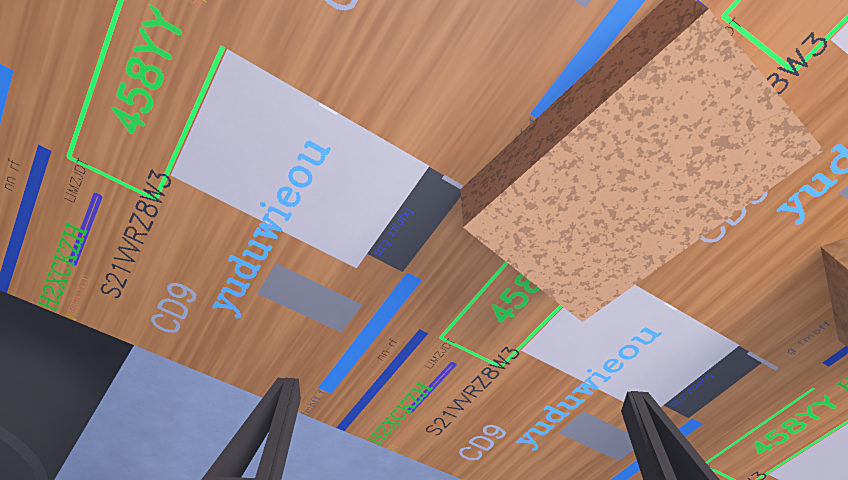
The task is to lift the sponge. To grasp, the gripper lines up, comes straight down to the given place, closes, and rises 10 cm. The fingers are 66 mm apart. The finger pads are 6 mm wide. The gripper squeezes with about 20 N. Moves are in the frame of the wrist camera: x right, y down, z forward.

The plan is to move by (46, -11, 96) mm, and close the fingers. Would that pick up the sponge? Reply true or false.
false

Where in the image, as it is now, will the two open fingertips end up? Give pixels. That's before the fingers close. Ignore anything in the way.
(481, 293) and (663, 300)

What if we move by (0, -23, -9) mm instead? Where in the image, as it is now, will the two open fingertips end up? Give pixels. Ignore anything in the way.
(290, 276) and (638, 290)
